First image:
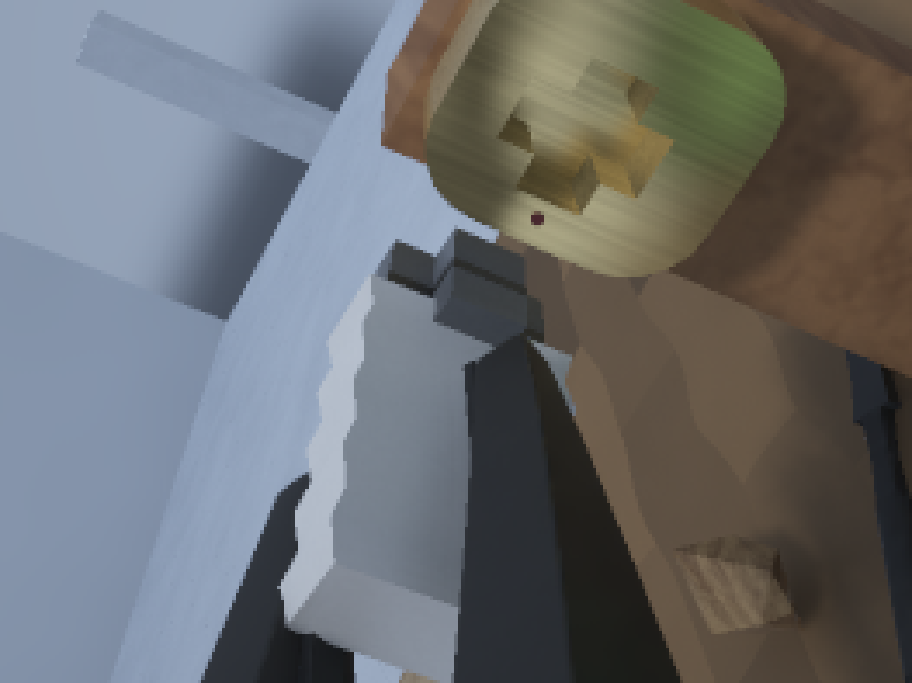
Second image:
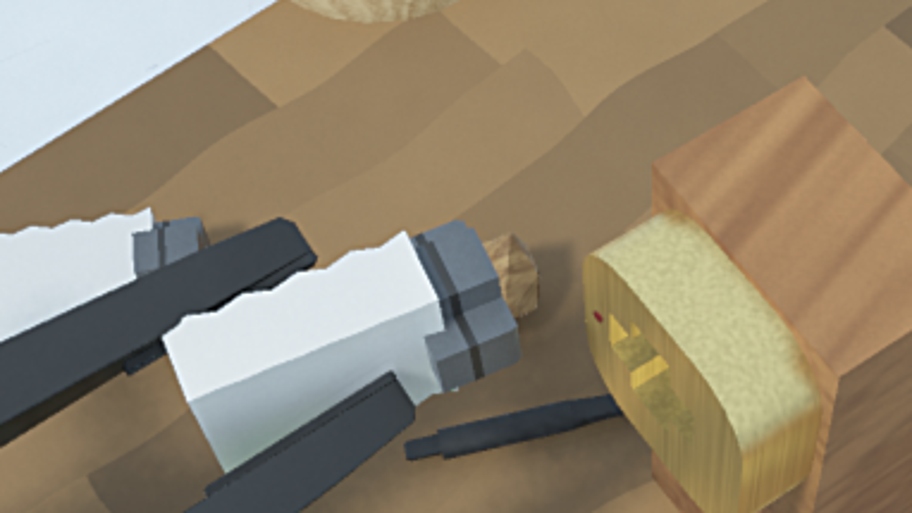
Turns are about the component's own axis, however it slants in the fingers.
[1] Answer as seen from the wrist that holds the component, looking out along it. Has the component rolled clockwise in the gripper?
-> no
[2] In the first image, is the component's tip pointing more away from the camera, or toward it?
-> away
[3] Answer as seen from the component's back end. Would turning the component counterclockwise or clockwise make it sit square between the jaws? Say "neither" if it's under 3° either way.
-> clockwise
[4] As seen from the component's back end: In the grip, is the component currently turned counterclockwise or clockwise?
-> counterclockwise
